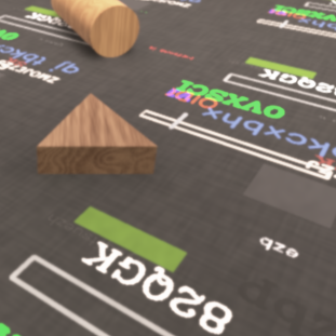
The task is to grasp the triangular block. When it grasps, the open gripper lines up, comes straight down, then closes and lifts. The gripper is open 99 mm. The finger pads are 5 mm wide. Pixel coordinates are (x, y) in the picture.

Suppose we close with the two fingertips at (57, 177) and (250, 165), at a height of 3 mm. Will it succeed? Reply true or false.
false
